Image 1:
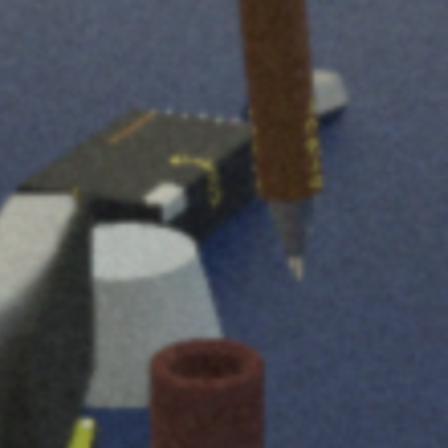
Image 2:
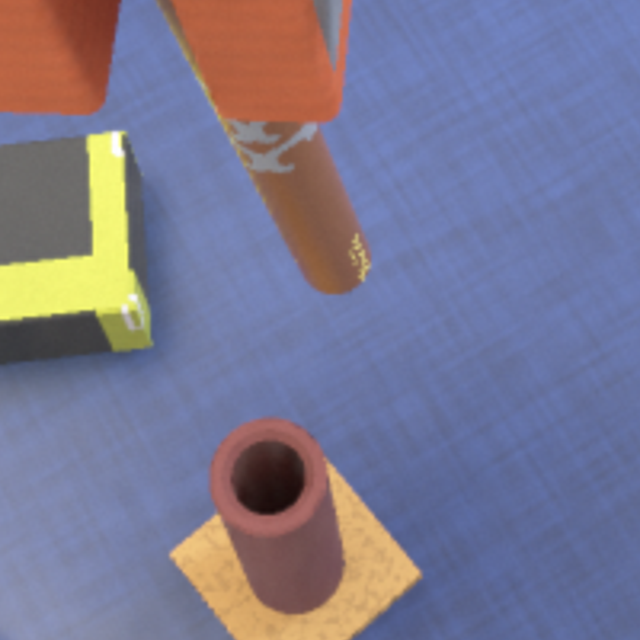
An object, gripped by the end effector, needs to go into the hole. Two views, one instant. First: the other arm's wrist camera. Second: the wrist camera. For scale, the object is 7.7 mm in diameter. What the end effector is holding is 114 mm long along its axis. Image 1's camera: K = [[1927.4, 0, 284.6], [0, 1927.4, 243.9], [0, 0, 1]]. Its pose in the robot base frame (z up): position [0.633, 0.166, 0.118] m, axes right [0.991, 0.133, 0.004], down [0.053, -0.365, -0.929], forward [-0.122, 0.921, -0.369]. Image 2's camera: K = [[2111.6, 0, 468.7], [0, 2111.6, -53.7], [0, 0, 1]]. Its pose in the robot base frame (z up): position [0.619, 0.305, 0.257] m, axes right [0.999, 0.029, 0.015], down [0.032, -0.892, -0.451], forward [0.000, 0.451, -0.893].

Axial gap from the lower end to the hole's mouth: 2 mm
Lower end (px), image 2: [349, 288]
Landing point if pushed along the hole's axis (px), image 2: [349, 294]
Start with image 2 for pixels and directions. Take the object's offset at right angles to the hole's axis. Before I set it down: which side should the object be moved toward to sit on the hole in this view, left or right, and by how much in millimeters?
Left, 13 millimeters
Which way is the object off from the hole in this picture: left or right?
right
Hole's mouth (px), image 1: [206, 360]
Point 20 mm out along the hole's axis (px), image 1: [204, 190]
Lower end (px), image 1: [299, 277]
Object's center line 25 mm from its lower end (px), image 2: [316, 219]
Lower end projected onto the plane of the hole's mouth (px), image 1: [299, 292]
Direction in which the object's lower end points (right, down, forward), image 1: [0.09, 0.92, 0.38]
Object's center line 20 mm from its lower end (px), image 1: [283, 119]
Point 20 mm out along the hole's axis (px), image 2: [253, 429]
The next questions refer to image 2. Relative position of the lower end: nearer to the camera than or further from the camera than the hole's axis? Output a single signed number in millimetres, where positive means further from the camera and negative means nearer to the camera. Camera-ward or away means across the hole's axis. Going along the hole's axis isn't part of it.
+18
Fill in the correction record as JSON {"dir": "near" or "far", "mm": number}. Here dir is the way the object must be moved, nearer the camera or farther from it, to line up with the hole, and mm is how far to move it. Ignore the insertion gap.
{"dir": "near", "mm": 18}
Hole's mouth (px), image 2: [268, 475]
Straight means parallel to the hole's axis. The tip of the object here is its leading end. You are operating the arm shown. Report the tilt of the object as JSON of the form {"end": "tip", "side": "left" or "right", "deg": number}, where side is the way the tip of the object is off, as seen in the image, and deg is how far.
{"end": "tip", "side": "right", "deg": 6}
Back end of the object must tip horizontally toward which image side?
Right
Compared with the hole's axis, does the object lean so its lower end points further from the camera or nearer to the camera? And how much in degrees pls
0°
